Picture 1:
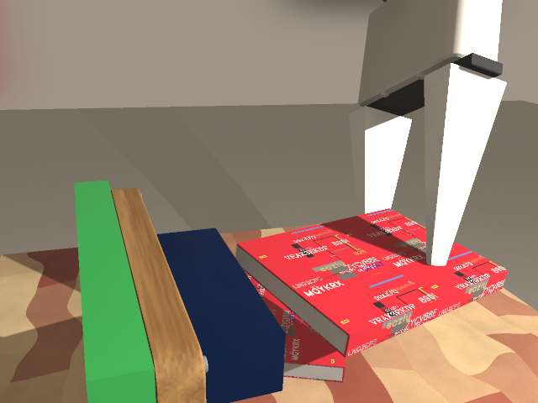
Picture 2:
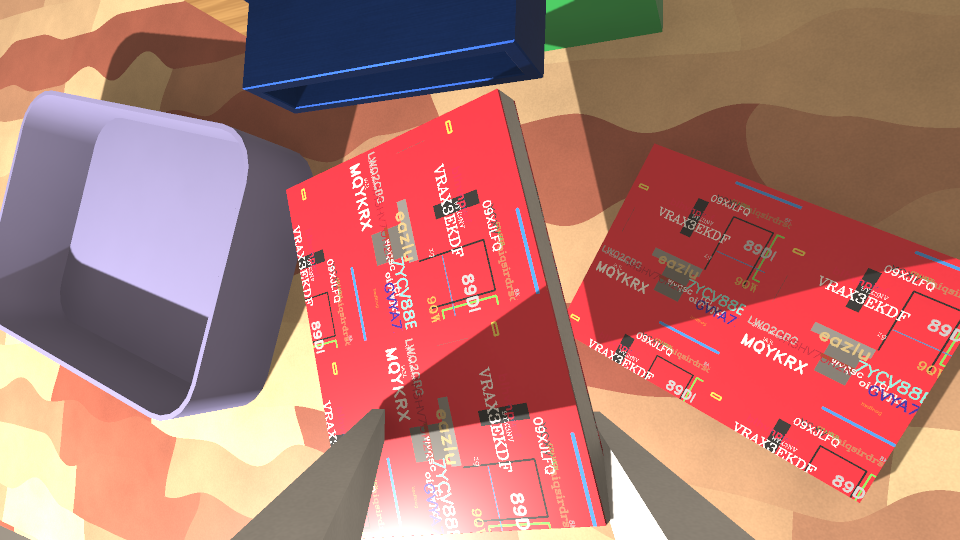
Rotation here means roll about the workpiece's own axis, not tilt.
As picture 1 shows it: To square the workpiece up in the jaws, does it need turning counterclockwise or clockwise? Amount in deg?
Counterclockwise, 30°
